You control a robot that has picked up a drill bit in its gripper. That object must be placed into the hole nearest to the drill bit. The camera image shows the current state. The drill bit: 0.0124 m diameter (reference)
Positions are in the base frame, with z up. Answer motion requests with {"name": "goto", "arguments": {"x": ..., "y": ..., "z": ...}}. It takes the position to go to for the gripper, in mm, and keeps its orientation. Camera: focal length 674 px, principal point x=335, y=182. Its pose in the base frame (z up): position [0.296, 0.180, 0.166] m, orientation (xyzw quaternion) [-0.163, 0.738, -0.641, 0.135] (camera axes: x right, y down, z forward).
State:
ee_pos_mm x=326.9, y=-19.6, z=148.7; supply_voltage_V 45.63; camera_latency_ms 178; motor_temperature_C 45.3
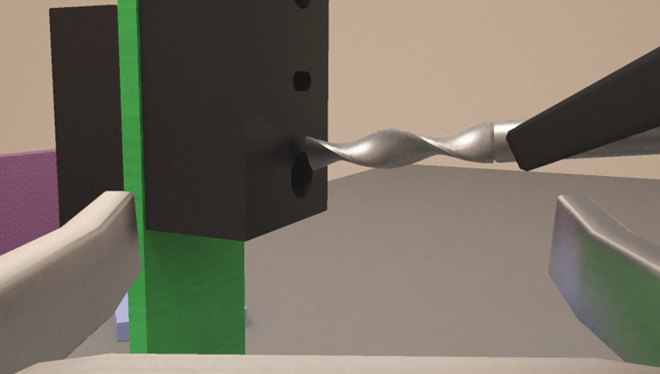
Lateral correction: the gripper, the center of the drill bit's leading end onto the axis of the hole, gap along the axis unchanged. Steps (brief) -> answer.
Now at x=326.9, y=-19.6, z=148.7
Move by x=0.0, y=0.7, z=-6.9
x: 326.9 + 0.0 = 326.9
y: -19.6 + 0.7 = -18.9
z: 148.7 - 6.9 = 141.8
Answer: {"name": "goto", "arguments": {"x": 326.9, "y": -18.9, "z": 141.8}}
